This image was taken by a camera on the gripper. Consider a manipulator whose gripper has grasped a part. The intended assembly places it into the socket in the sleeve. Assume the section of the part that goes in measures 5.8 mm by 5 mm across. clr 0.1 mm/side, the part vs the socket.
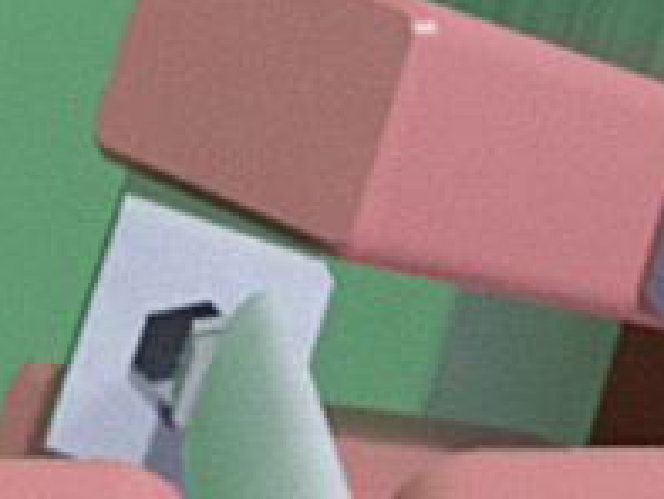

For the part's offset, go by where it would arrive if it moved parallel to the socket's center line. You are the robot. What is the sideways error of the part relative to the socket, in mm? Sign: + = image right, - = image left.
+2.0 mm
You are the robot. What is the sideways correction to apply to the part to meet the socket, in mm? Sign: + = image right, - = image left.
-2.0 mm
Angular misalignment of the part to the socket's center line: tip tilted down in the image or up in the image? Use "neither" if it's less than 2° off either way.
neither
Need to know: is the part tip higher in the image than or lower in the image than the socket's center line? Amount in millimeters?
lower, 0.2 mm
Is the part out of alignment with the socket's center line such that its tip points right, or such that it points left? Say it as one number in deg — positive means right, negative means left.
0
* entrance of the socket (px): [189, 364]
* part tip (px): [233, 370]
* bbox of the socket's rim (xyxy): [128, 301, 251, 427]
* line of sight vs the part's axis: 9°
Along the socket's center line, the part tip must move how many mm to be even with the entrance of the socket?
Unclear when looking along the axis: roughly 0 to 2 mm. A look from the side would settle it.
